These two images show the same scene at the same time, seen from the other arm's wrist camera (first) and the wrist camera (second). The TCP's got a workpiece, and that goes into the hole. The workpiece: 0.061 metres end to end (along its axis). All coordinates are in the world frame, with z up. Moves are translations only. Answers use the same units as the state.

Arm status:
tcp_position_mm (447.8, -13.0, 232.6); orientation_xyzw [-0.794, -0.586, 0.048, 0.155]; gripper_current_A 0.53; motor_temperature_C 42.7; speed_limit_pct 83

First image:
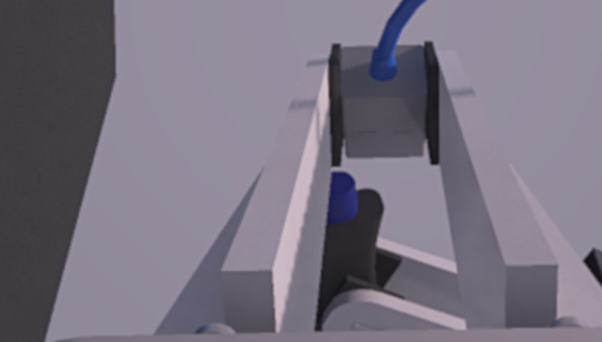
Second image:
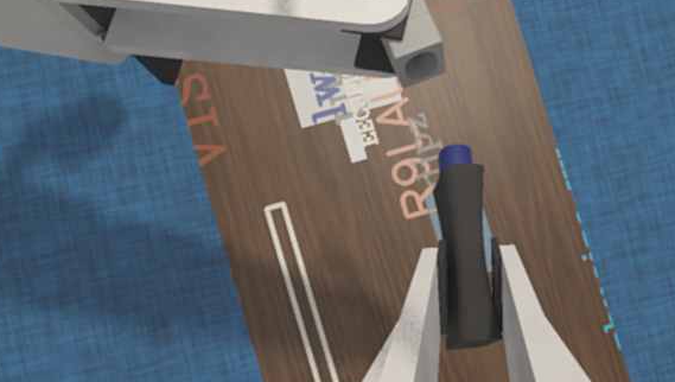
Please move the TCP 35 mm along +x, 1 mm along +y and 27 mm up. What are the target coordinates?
(482.8, -12.0, 259.6)

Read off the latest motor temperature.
42.7 C
